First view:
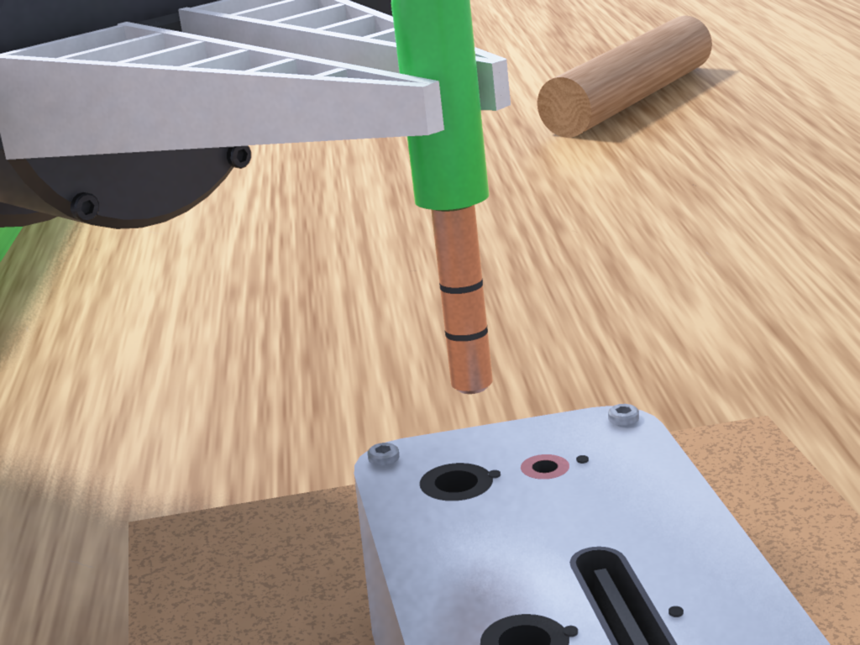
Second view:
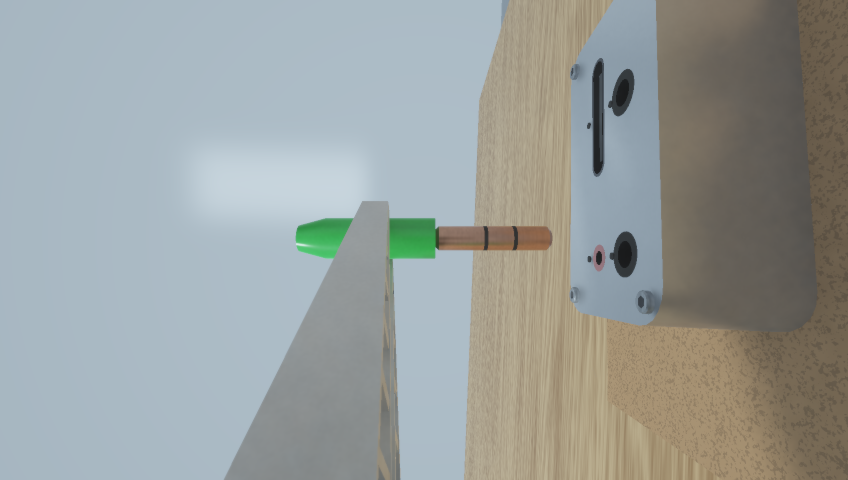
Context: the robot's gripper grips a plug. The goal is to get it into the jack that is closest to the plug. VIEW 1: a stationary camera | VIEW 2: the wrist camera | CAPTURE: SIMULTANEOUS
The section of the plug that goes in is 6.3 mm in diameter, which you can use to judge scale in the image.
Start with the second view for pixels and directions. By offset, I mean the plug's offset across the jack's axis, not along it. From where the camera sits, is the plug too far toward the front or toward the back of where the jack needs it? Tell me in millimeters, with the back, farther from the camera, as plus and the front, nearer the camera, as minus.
+3 mm
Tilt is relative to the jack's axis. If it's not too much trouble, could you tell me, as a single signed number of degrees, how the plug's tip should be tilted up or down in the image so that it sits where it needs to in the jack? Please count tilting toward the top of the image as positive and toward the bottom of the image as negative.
-2°
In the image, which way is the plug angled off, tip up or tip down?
Tip up
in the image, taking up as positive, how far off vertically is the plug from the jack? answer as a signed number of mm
+3 mm
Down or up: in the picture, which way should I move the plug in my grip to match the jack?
down
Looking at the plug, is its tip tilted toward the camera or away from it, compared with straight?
away
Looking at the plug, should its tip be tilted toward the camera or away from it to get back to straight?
toward
